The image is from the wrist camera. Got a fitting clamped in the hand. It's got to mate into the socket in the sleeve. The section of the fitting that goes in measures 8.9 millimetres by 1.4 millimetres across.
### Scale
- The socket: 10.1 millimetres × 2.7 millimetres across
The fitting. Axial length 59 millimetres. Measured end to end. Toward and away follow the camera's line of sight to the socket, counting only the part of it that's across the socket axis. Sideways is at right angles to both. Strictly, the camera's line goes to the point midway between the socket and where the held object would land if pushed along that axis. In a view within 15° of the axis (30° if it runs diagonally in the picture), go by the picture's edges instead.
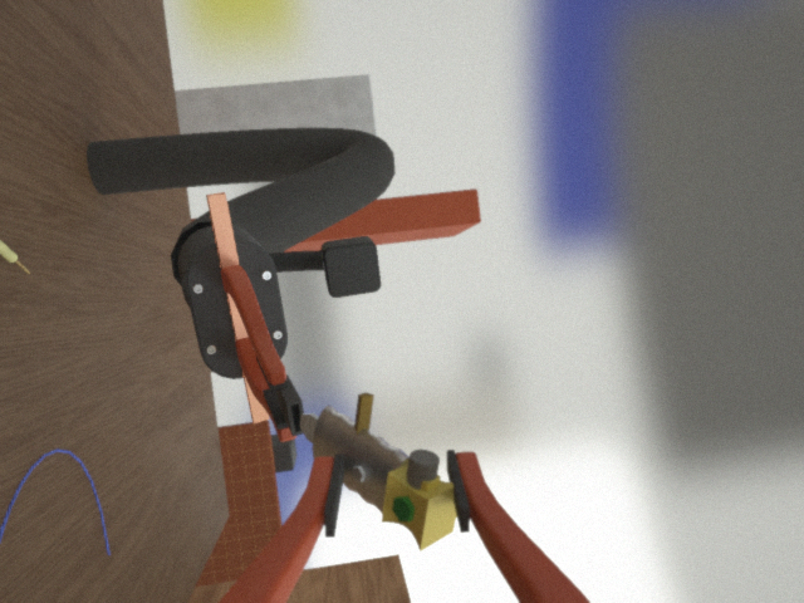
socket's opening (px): [297, 418]
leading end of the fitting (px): [301, 420]
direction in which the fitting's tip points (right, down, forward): [-0.70, -0.29, 0.65]
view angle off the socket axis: 27.8 degrees
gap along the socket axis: 0.0107 m
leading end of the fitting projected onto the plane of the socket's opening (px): [294, 406]
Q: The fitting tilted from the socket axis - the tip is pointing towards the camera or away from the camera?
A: towards
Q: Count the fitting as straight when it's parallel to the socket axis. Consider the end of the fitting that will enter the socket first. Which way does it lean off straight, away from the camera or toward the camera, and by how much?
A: Toward the camera, 15.3°
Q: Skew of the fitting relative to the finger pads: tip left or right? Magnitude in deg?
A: left, 43.5 degrees
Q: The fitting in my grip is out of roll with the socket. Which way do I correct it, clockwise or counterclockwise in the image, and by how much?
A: Counterclockwise, by 12.6°.
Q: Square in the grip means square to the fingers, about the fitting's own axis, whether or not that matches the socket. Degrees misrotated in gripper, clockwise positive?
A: +12.9°
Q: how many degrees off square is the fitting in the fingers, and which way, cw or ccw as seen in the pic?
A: 12.9° cw
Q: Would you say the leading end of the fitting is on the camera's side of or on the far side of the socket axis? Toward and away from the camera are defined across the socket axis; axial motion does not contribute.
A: camera's side
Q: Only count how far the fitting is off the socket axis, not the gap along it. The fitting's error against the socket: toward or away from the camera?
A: Toward
